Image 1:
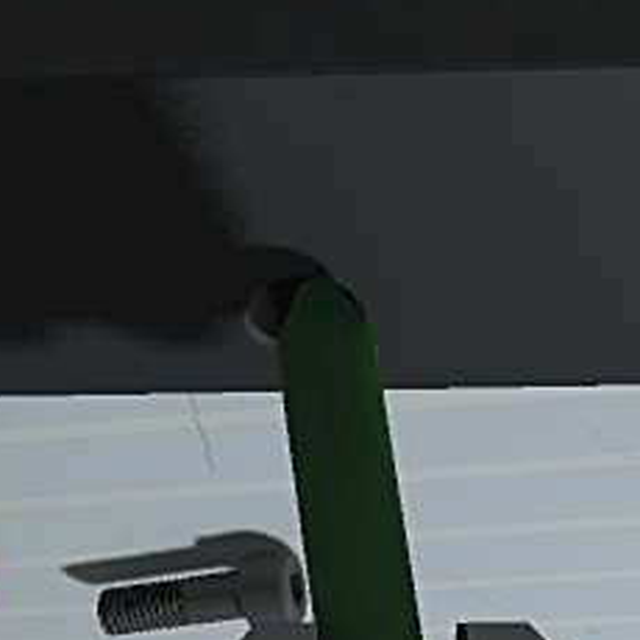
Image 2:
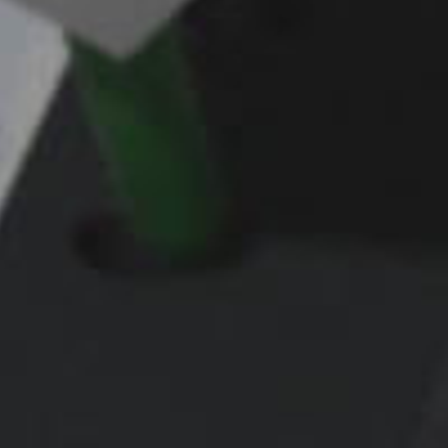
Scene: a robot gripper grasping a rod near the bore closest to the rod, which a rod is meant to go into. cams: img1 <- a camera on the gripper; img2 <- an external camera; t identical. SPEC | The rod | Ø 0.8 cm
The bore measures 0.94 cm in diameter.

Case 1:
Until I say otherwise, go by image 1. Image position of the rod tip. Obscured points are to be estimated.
(316, 284)

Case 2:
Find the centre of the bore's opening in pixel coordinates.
(303, 317)

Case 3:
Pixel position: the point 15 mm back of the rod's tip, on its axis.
(343, 462)

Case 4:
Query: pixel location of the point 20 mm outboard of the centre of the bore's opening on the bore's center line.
(300, 522)

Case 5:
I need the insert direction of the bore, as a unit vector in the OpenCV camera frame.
[0.00, -0.84, 0.54]

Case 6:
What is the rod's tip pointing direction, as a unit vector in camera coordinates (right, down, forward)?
[-0.14, -0.96, 0.24]

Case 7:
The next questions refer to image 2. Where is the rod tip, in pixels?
(193, 257)

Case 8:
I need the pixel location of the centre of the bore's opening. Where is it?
(135, 240)

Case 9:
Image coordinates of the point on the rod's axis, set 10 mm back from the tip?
(160, 161)

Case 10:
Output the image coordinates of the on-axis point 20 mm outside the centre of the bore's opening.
(161, 32)

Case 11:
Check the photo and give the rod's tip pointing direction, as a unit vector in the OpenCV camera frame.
[0.28, 0.73, 0.63]

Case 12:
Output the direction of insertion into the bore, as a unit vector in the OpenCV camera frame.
[-0.07, 0.78, 0.62]

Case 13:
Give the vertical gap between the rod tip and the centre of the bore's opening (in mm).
0.6 mm

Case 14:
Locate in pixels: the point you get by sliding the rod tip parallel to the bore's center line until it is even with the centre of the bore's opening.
(192, 264)

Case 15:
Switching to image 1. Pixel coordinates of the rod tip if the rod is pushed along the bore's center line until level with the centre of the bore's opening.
(316, 279)

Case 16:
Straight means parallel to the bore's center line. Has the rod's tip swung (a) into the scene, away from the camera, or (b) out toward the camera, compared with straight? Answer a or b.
b

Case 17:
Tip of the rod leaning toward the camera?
Yes

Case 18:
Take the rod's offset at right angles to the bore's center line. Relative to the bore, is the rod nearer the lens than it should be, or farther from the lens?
Nearer

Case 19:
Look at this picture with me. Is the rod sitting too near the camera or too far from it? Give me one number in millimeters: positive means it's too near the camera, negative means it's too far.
+5.0 mm

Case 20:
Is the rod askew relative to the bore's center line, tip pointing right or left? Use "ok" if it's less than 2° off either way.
left

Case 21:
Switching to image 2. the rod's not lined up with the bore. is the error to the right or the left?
to the right

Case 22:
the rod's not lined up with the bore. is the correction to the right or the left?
to the left
